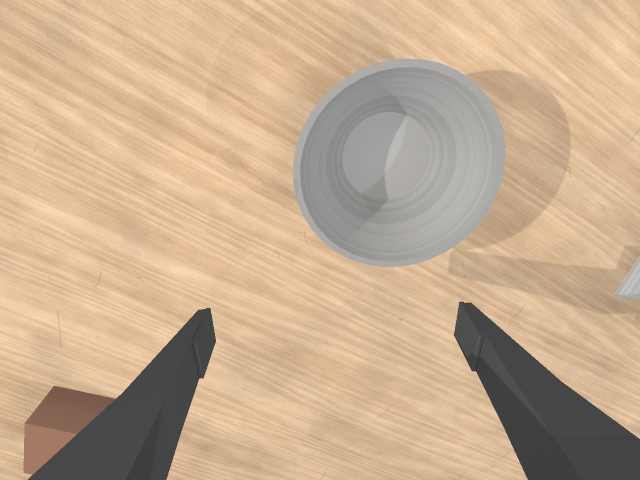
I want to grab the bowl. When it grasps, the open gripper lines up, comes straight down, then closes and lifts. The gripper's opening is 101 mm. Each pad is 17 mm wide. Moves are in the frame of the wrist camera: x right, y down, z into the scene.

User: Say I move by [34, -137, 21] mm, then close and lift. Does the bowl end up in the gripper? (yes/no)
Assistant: no

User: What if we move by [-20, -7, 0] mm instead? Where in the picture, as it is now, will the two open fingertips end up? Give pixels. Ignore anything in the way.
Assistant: [165, 308] and [408, 302]

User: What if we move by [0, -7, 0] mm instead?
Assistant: [213, 307] and [456, 301]
